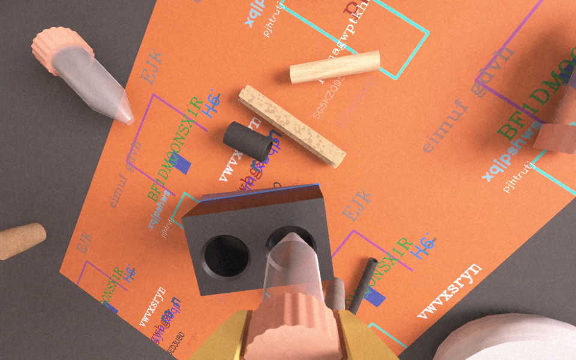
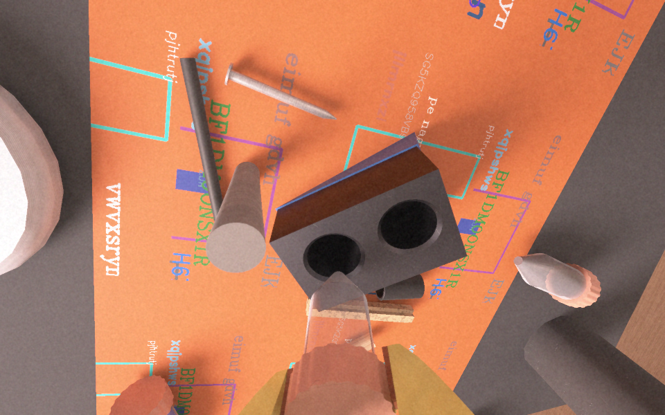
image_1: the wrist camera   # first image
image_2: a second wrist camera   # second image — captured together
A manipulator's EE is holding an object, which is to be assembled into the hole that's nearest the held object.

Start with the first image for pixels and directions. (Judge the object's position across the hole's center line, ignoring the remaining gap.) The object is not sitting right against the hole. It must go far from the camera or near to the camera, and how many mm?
Far from the camera, by 10.0 mm.

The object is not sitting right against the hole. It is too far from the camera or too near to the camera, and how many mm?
Too near to the camera, by 10.0 mm.

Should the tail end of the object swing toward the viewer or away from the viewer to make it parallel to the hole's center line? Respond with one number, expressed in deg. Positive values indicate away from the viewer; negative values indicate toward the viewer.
-8

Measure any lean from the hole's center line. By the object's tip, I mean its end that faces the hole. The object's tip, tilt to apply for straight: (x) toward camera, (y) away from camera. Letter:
y
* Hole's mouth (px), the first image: (290, 249)
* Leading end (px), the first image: (292, 236)
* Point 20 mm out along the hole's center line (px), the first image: (290, 266)
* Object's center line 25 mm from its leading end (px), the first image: (292, 263)
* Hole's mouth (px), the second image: (334, 259)
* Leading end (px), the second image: (338, 276)
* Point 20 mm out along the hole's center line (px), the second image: (336, 286)
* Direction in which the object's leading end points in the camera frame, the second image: [0.01, -0.35, 0.94]
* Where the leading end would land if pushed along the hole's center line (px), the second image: (338, 273)
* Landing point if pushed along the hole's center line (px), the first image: (292, 235)
